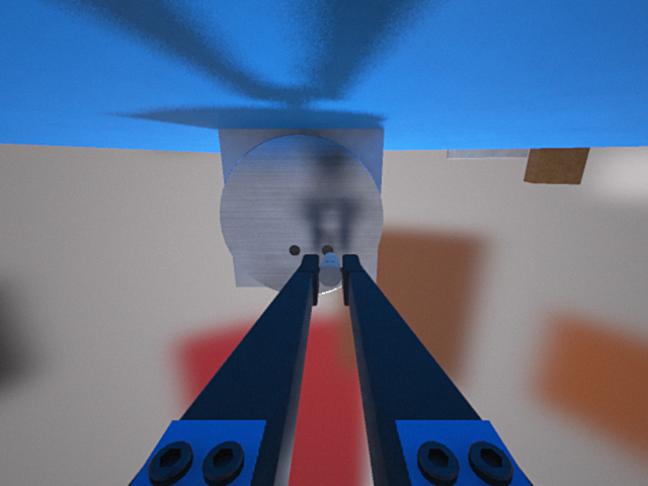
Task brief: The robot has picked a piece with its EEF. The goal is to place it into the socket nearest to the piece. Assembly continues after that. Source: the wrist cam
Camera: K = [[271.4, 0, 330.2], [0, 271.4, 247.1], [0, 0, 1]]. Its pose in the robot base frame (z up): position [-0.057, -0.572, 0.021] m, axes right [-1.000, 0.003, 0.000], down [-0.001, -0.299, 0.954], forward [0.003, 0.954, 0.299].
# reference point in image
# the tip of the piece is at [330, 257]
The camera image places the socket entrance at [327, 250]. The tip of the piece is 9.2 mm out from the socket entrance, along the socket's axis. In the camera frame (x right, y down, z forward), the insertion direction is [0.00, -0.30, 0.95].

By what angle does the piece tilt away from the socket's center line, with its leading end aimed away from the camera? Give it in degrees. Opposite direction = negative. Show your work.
Leading end at [330, 257]
30 mm back along its center line: [330, 274]
If it were straight, that would be at [330, 276]
The difference has a component of 1.7 px towards the camera
At about 1.68 px/mm, that's 1.7 / 1.68 = 1.0 mm
Its rear end leans asin(1.0 / 30) = 2° that way, so its leading end points away from the camera
So: 2
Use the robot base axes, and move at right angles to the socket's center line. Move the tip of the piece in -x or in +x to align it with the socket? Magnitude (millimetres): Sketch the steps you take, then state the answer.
Move right ≈ -2.1 mm, along [-1.00, 0.00, 0.03]
Move away from the camera ≈ -2.0 mm, along [0.03, 0.00, 1.00]
x: -2.1 × -1.0 + -2.0 × 0.03 = 2.0 mm
So: +x, 2.0 mm
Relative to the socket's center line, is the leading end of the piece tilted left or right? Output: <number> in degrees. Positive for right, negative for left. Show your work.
Leading end at [330, 257]
30 mm back along its center line: [330, 274]
If it were straight, that would be at [330, 276]
The difference has a component of 0.1 px right
At about 1.82 px/mm, that's 0.1 / 1.82 = 0.1 mm
Its rear end leans asin(0.1 / 30) = 0° that way
So: 0
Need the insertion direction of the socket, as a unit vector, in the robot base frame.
[0.00, 1.00, 0.00]
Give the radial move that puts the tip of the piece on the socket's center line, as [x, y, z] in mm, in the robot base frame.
[2.0, 0.0, -2.1]
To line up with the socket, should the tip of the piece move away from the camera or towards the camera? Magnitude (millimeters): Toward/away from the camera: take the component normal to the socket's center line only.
Towards, 2.0 mm
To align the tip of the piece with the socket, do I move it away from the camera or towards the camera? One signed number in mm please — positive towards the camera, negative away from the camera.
2.0
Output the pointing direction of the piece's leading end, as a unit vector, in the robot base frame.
[0.00, 1.00, 0.03]
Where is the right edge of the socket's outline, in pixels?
[333, 250]
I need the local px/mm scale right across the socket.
1.5
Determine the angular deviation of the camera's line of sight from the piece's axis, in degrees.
18°
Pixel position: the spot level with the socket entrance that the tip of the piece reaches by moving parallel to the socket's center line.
[330, 253]
